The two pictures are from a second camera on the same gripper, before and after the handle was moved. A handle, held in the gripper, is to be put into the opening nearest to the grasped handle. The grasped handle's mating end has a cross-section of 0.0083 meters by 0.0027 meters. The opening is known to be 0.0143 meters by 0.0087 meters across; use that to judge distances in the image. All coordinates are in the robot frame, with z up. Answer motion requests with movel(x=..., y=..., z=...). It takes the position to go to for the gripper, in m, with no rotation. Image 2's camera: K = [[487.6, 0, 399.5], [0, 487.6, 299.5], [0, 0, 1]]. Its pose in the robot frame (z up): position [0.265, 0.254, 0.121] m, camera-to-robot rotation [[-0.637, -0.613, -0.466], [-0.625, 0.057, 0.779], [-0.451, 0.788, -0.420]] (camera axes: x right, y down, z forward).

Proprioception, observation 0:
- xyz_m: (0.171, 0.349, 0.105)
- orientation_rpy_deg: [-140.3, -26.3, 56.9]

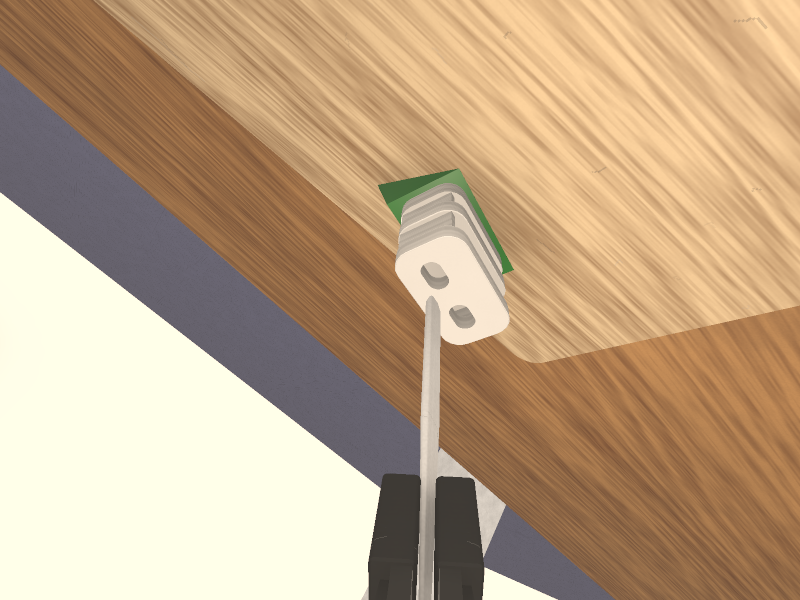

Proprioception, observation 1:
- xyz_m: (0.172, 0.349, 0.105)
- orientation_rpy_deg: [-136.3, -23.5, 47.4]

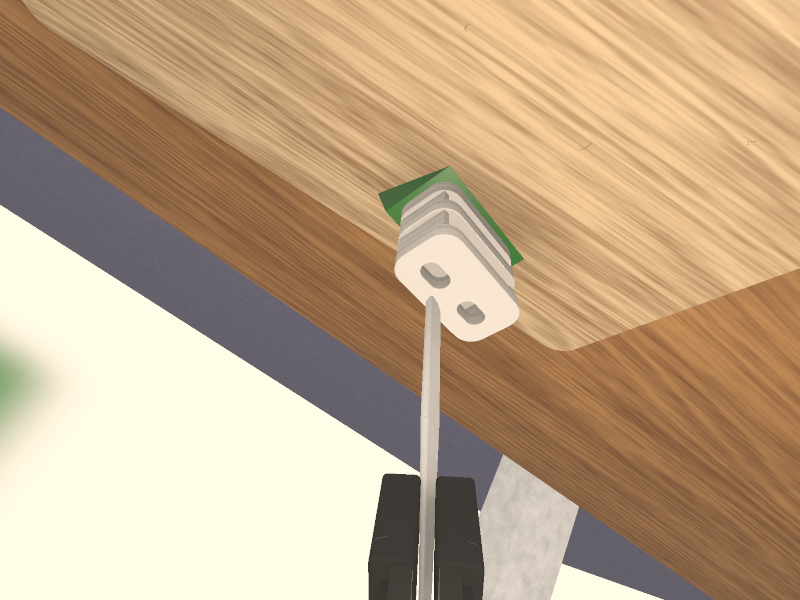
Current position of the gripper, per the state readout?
(0.172, 0.349, 0.105)
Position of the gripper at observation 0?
(0.171, 0.349, 0.105)
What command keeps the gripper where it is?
movel(x=0.172, y=0.349, z=0.105)
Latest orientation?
[-136.3, -23.5, 47.4]
